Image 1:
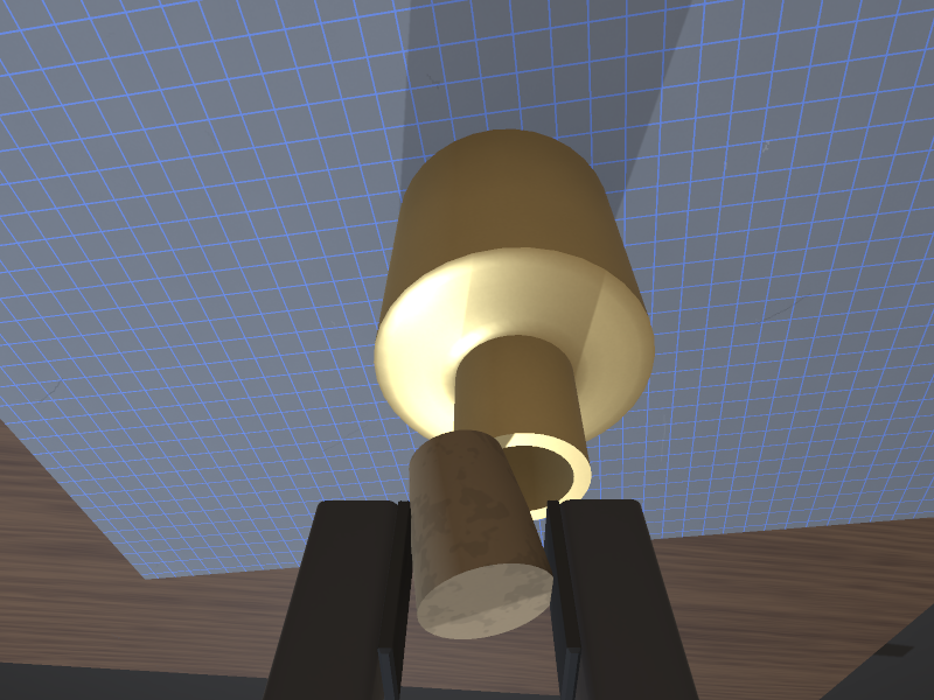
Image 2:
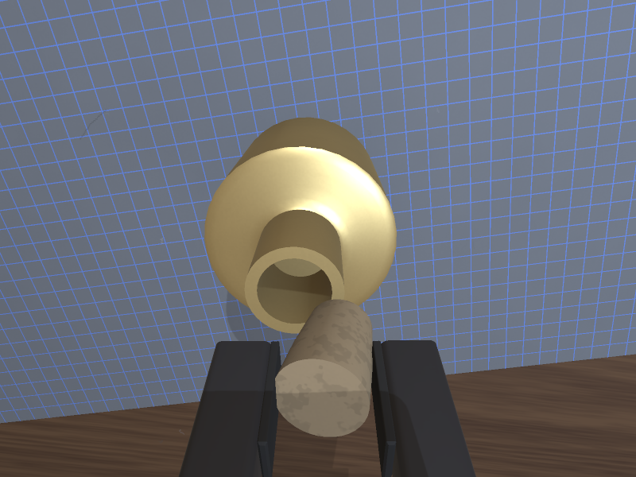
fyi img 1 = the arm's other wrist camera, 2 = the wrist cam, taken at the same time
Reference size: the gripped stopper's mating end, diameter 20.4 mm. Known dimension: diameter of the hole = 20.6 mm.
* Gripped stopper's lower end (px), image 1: (456, 462)
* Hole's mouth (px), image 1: (521, 480)
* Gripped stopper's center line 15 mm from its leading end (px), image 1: (472, 532)
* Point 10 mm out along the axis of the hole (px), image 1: (524, 523)
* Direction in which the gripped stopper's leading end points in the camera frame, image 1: [-0.19, -0.64, 0.75]
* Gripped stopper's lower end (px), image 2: (340, 327)
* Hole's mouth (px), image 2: (294, 292)
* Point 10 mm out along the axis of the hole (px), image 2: (292, 312)
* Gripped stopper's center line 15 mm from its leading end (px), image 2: (330, 362)
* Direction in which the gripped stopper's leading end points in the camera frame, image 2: [0.20, -0.39, 0.90]
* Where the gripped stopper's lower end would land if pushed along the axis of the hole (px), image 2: (339, 320)
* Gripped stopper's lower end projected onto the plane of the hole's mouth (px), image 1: (456, 449)
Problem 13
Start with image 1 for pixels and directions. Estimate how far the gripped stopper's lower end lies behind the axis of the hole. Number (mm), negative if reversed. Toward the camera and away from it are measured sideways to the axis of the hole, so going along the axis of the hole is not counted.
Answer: -9.5
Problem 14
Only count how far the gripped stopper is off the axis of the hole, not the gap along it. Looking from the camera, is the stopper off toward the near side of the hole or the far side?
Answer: Near side
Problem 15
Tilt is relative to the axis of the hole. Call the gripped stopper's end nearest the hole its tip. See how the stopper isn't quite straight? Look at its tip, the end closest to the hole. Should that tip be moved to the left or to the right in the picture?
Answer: Right
